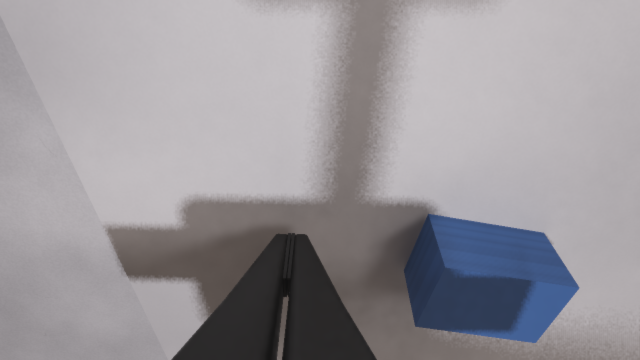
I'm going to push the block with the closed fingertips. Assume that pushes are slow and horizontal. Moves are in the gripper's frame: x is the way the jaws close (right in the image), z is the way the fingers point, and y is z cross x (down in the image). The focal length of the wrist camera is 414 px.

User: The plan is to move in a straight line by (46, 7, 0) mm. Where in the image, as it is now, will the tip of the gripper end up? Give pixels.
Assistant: (428, 260)

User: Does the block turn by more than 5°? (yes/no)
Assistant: no
